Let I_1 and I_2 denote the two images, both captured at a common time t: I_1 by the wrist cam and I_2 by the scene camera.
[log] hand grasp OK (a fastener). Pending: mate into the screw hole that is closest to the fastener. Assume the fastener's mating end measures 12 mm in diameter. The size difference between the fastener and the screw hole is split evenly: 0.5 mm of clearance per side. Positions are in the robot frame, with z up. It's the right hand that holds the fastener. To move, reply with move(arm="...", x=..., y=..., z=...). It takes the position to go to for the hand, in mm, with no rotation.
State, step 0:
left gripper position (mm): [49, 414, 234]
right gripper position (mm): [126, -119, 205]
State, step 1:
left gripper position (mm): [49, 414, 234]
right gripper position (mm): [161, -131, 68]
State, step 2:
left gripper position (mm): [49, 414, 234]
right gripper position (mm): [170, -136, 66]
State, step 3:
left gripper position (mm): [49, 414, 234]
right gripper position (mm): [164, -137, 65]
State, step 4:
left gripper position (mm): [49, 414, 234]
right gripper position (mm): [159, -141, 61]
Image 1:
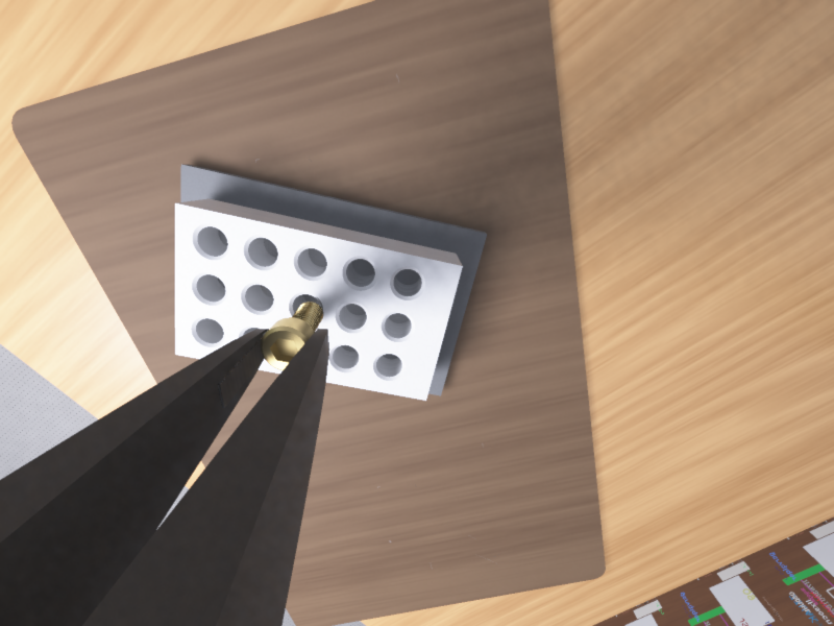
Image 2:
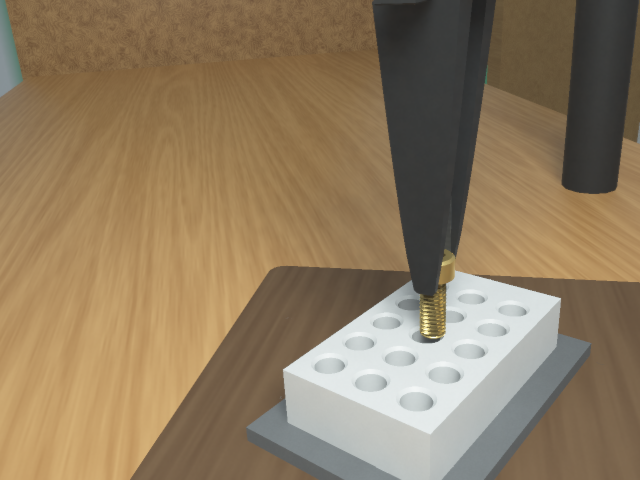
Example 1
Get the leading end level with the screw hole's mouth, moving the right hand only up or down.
move(arm="right", x=159, y=-141, z=61)
